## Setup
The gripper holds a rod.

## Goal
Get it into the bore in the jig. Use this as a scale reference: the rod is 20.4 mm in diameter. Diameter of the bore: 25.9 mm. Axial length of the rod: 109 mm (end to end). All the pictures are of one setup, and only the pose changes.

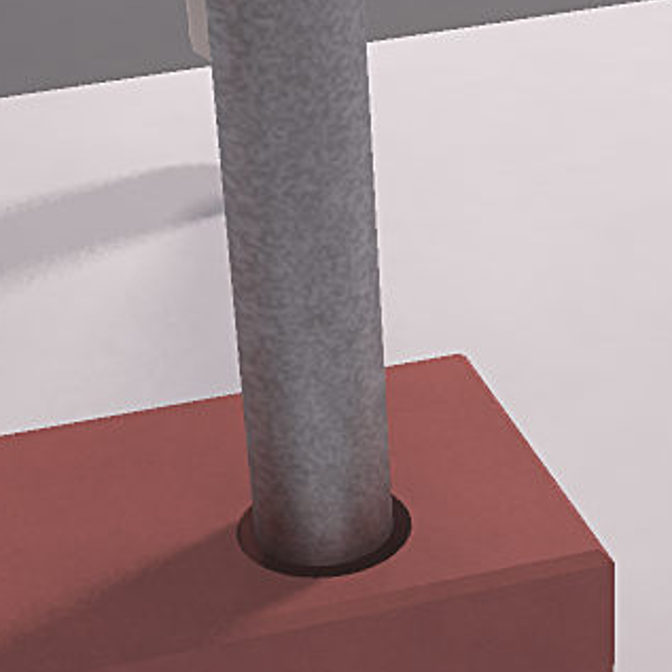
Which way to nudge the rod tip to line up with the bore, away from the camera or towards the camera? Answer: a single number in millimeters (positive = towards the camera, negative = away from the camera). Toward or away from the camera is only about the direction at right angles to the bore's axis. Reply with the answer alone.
0.0
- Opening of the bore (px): [323, 526]
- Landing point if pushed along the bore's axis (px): [323, 526]
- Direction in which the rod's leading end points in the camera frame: [0.07, 0.90, 0.42]

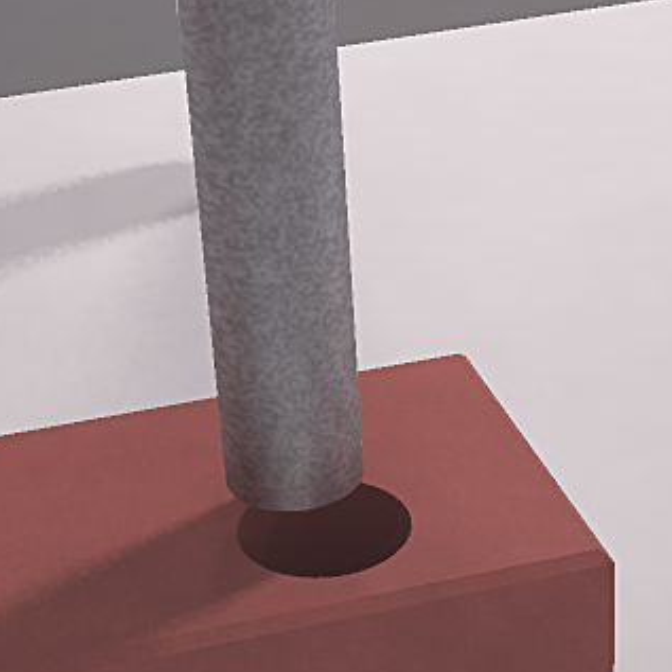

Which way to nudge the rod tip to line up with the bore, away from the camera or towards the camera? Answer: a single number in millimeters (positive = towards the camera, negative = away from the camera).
3.9
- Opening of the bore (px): [323, 526]
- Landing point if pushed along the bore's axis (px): [297, 514]
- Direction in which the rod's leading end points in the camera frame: [0.07, 0.90, 0.42]

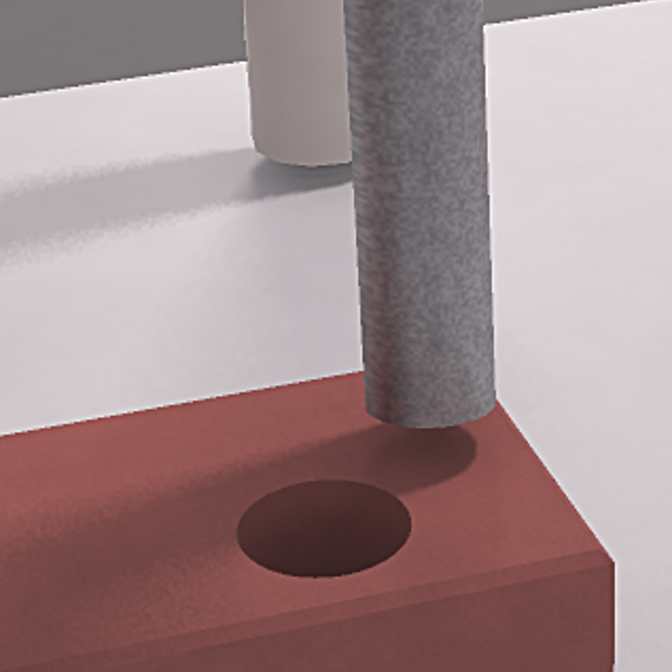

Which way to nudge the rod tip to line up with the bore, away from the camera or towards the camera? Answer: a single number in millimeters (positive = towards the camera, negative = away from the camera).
22.4
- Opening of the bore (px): [323, 526]
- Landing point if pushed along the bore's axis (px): [432, 442]
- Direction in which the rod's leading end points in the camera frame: [0.06, 0.96, 0.29]
